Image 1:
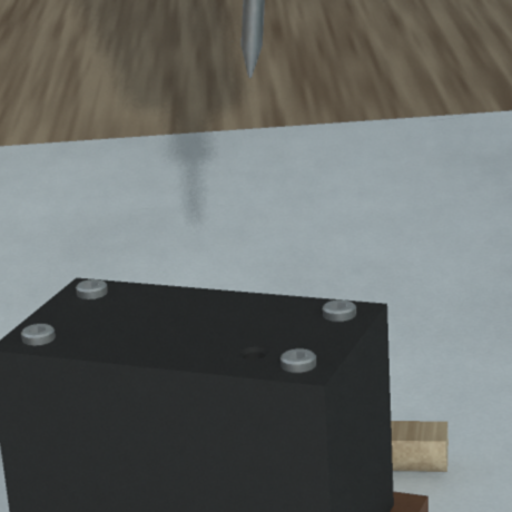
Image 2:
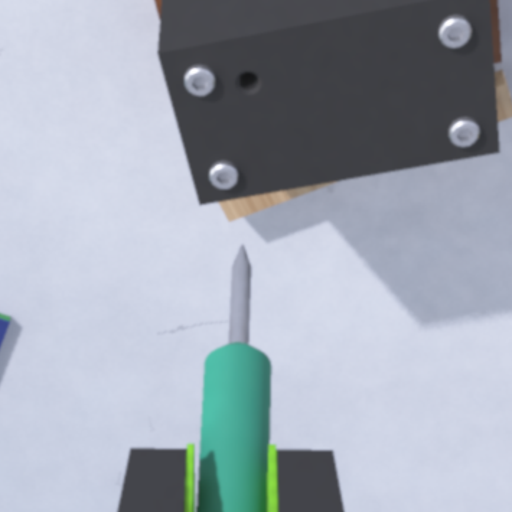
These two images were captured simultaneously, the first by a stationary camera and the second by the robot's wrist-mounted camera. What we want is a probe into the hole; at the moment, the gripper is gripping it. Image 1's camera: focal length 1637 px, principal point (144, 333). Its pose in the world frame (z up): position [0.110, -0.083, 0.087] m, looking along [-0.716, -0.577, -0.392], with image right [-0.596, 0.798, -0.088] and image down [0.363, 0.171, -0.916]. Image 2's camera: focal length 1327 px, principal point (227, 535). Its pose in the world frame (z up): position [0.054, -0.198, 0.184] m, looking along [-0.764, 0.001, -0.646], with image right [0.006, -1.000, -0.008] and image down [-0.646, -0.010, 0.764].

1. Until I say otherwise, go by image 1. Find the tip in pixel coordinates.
(249, 77)
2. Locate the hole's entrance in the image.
(254, 353)
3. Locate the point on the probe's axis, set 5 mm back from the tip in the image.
(252, 38)
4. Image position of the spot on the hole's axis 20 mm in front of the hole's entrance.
(244, 216)
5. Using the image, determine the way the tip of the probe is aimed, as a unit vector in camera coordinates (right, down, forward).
[-0.03, 0.96, 0.28]
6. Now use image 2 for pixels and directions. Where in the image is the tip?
(242, 245)
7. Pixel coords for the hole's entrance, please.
(248, 82)
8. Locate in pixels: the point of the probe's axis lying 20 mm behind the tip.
(238, 359)
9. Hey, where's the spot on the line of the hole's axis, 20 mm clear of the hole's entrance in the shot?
(248, 156)
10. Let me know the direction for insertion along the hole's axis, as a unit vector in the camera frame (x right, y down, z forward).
[0.01, -0.76, 0.65]
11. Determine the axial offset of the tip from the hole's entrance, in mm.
38
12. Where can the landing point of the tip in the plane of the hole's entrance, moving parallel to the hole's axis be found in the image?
(242, 94)
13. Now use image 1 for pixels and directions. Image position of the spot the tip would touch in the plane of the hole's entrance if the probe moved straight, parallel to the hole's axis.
(267, 348)
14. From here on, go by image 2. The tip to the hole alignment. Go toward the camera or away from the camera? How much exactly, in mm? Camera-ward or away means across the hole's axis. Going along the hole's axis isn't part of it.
2 mm toward
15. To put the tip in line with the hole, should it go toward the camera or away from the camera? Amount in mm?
2 mm toward
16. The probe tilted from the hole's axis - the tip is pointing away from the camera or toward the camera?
Toward
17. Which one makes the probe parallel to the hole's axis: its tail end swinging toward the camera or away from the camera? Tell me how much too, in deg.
10° toward
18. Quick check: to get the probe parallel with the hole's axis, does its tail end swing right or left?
Right
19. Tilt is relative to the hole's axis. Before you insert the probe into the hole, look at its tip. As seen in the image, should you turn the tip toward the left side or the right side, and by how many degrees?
The left side, 2 degrees
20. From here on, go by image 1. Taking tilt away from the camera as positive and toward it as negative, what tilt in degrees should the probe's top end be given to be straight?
-7°
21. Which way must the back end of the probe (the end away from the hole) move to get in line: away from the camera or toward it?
Toward it
